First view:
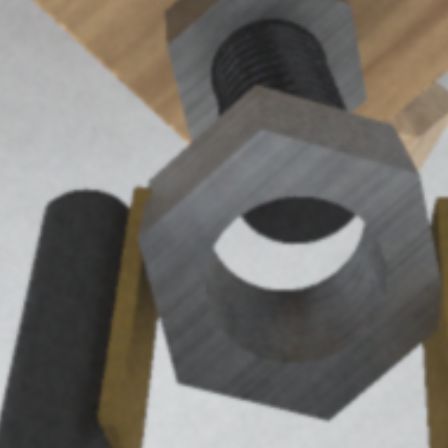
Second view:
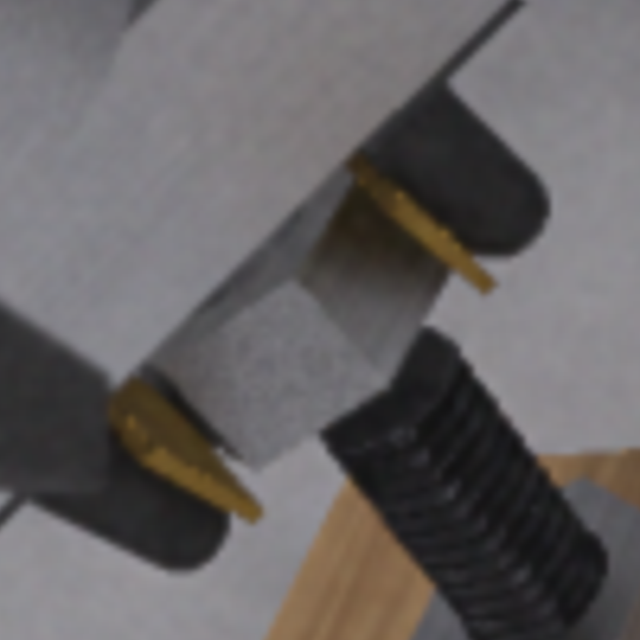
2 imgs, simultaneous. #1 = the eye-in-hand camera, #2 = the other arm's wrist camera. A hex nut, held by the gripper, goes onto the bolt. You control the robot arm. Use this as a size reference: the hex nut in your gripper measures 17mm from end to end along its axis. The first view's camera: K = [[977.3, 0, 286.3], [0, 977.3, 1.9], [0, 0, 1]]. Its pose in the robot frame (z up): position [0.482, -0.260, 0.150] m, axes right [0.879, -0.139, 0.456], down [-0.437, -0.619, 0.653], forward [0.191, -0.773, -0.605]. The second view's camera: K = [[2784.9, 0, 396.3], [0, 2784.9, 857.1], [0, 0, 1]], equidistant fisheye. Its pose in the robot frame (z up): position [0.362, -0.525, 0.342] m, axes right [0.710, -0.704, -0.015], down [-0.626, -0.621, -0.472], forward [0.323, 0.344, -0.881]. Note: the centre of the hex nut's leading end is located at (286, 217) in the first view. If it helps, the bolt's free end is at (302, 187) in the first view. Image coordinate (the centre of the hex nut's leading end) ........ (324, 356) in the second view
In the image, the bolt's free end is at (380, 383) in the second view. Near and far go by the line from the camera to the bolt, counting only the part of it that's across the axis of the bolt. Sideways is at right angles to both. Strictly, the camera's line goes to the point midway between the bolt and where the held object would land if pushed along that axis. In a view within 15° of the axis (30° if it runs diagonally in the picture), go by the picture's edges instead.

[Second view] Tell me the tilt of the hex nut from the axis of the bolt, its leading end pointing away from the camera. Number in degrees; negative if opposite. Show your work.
If it were straight, the hex nut would be seen about 58° from end-on
It's seen about 67° from end-on
Its back end leans 67 - 58 = 9° further from the camera, so its leading end points nearer to the camera
=> -9
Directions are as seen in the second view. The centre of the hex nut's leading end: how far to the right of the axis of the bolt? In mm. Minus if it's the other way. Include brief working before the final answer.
Leading end at (324, 356), bolt at (380, 383)
Gap along the axis ≈ 7.4 mm
Pushed straight on, it lands at (357, 399)
Its miss has a component of 28.4 px to the left
Scale that way ≈ 8.62 px/mm
Offset = 28.4 / 8.62 = 3.3 mm
=> -3.3
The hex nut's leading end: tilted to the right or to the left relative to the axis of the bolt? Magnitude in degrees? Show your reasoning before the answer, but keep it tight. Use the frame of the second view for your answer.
Leading end at (324, 356)
10 mm back along its center line: (270, 296)
If it were straight, that would be at (278, 296)
The difference has a component of 6.0 px to the left
At about 8.87 px/mm, that's 6.0 / 8.87 = 0.7 mm
Its back end leans asin(0.7 / 10) = 4° that way, so its leading end points to the right
=> right, 4°
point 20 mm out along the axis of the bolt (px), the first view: (328, 275)
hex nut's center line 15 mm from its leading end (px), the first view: (295, 272)
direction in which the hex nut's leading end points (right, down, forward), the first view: [-0.07, -0.21, 0.98]
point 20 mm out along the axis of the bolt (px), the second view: (290, 264)
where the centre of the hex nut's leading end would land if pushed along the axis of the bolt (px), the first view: (278, 187)
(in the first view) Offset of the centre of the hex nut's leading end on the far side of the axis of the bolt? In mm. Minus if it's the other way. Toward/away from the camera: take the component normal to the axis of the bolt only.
-1.0
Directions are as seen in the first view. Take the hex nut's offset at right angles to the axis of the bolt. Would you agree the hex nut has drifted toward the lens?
Yes
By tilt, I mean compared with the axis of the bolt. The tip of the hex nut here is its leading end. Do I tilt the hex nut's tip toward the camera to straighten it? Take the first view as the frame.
Yes.
